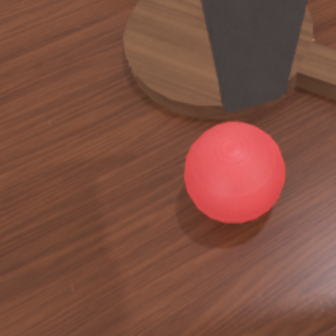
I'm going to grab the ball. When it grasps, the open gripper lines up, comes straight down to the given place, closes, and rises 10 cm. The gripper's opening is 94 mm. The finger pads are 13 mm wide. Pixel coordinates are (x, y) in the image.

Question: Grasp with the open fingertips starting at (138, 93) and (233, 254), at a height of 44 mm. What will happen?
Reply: The fingers miss it, and close on air.
